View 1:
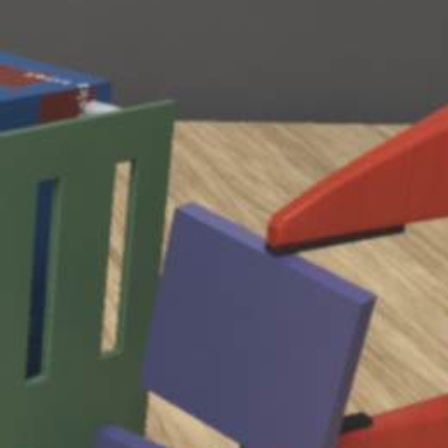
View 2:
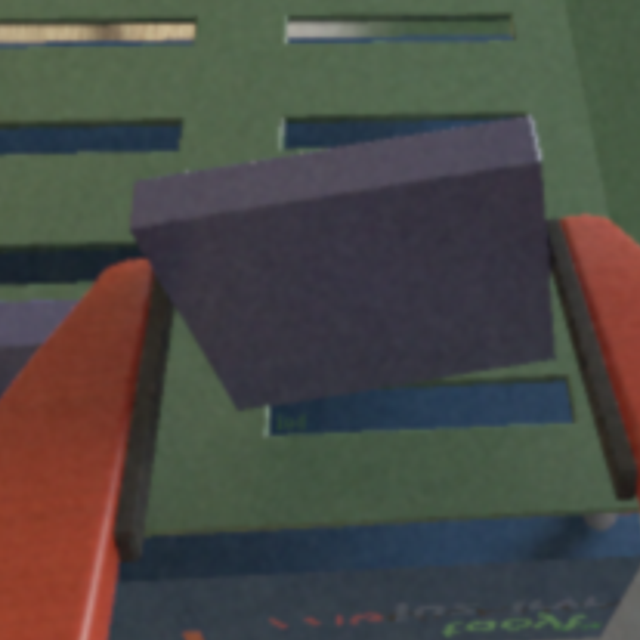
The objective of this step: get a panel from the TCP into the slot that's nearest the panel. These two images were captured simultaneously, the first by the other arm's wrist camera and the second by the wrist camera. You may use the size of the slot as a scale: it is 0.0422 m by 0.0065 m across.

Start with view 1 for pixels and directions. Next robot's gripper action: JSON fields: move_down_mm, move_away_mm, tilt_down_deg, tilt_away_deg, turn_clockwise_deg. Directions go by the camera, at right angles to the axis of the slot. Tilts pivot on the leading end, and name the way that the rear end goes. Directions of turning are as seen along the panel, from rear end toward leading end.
{"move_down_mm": -3.7, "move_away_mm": -1.5, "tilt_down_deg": -8, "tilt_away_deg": -4, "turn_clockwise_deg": 3}
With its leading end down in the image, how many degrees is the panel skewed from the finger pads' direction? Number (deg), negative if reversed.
-6.6
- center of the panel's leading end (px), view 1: (164, 294)
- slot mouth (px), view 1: (119, 260)
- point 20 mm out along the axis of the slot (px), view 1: (195, 286)
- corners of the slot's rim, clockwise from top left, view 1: (117, 164), (137, 159), (121, 350), (101, 357)
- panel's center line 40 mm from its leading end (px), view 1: (321, 381)
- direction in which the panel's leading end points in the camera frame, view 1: [-0.75, -0.43, 0.50]
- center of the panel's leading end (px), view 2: (395, 364)
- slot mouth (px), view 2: (421, 404)
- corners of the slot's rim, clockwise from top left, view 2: (269, 387), (567, 376), (574, 422), (267, 435)
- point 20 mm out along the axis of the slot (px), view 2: (428, 337)
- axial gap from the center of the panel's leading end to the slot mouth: 12.5 mm
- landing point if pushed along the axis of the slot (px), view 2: (392, 405)
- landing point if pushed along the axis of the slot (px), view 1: (117, 278)
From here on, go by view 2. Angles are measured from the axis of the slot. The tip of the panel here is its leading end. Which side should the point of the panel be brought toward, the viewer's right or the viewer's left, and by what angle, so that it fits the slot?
The viewer's left, 9.2°
